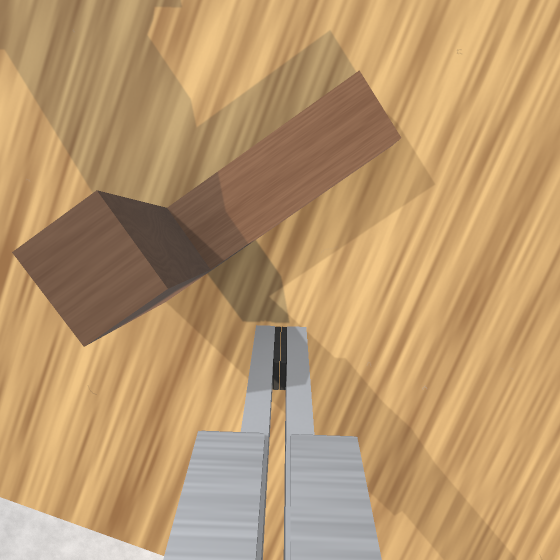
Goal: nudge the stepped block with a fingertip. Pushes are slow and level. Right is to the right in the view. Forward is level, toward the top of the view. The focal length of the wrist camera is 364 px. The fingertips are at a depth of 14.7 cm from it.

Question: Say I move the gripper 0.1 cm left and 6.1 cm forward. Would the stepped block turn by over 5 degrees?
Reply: Yes.
